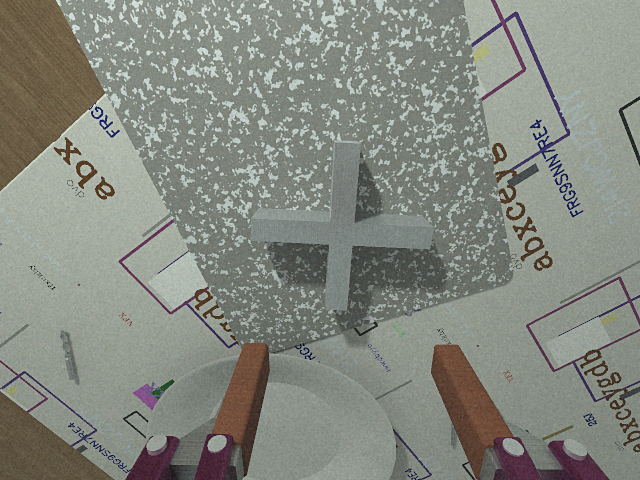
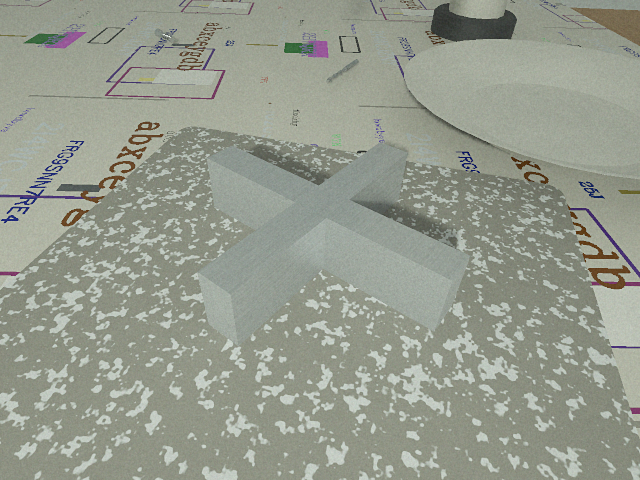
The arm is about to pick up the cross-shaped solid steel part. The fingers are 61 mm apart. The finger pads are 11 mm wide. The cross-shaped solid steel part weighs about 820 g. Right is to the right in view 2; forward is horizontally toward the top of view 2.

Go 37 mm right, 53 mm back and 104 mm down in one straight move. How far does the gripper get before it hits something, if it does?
All the way
